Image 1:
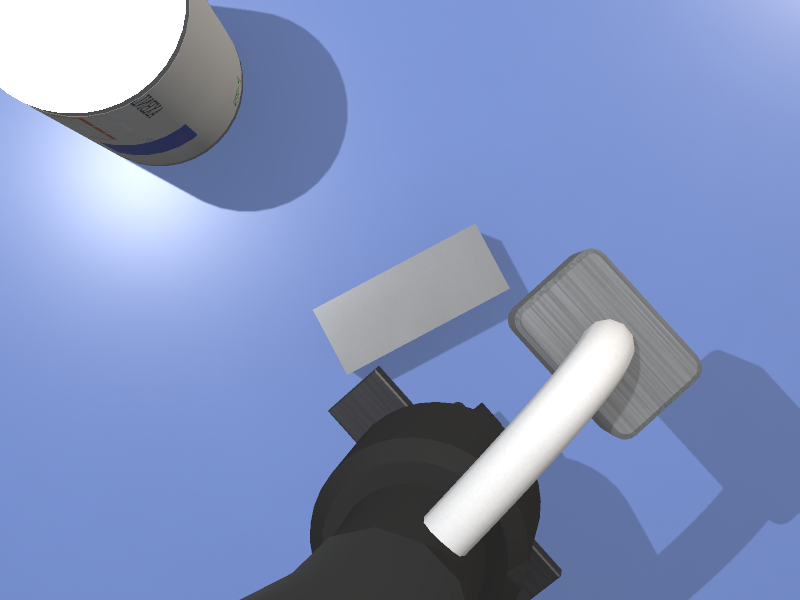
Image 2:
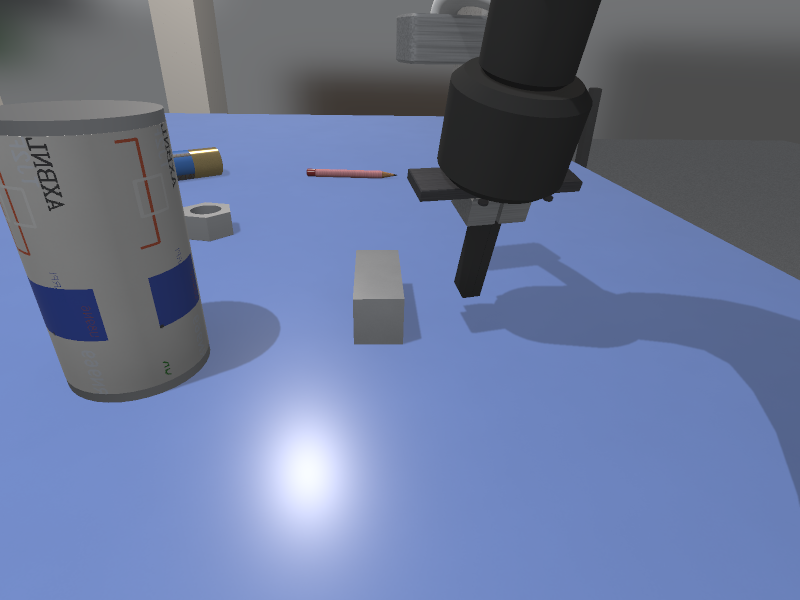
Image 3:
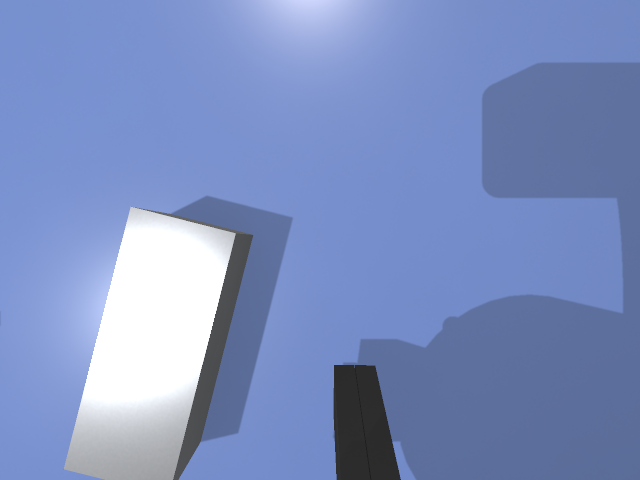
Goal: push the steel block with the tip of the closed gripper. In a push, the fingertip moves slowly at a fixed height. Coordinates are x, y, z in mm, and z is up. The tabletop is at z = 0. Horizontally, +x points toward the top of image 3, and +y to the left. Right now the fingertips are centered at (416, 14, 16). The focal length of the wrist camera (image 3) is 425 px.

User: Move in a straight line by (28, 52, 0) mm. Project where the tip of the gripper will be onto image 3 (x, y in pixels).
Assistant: (168, 287)

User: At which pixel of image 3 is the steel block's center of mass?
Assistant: (169, 338)

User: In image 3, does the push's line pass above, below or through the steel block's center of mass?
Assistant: Above it

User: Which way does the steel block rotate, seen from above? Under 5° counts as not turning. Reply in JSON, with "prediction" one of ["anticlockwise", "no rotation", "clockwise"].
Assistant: {"prediction": "anticlockwise"}
